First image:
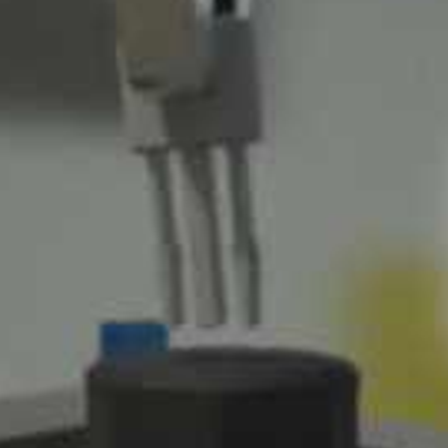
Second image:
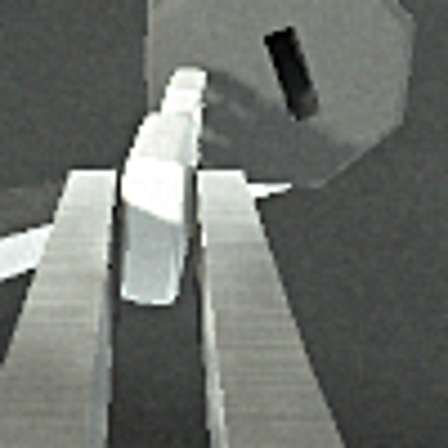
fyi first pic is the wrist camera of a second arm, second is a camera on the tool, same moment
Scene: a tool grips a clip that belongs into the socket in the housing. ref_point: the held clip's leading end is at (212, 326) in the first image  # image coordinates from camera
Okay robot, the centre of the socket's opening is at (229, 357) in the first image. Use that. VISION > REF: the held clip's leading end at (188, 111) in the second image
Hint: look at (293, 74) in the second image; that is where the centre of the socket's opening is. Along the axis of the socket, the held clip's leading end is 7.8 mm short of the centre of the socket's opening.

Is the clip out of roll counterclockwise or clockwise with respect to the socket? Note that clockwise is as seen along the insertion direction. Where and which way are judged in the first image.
Clockwise
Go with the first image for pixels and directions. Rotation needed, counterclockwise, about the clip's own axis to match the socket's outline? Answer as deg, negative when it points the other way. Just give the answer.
22
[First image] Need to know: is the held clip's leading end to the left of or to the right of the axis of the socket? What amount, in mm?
3 mm left
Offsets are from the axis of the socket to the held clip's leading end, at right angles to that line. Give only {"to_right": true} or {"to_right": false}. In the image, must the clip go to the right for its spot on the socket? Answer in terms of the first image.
{"to_right": true}
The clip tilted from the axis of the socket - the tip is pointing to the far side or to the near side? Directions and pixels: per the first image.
Far side
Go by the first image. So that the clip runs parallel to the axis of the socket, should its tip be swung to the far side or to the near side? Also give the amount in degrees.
8 degrees to the near side
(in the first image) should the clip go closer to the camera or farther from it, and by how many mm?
farther from the camera, 21 mm
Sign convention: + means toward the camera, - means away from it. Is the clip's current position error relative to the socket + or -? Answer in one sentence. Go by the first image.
The error is +.
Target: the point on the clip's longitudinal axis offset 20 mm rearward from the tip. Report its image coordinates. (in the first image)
(201, 208)
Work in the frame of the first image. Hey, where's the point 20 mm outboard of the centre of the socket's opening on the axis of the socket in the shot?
(229, 256)
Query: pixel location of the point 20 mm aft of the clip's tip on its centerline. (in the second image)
(175, 153)
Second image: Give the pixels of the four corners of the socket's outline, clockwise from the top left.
(262, 35), (294, 25), (322, 113), (292, 123)
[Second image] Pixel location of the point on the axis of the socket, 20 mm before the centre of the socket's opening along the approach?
(310, 116)
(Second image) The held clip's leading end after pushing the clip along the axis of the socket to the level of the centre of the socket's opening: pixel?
(186, 95)
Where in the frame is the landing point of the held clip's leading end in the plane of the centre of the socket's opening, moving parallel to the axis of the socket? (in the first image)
(212, 370)
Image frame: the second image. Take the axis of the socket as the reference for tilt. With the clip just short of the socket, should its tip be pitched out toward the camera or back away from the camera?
Out toward the camera
